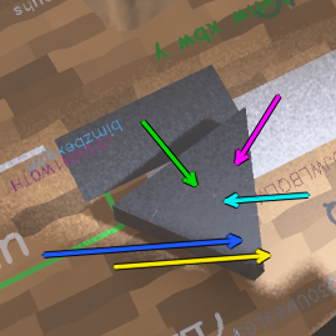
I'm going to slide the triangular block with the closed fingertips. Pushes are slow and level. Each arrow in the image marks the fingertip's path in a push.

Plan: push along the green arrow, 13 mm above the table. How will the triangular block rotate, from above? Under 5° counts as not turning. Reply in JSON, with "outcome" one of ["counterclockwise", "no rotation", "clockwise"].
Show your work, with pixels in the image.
The push goes from [143, 122] to [194, 184].
In the image, it goes mostly down.
The center of mass is at [204, 201].
The push's line passes through the center of mass.
Pushing down, through the center of mass, slides it with almost no turn.
Answer: {"outcome": "no rotation"}
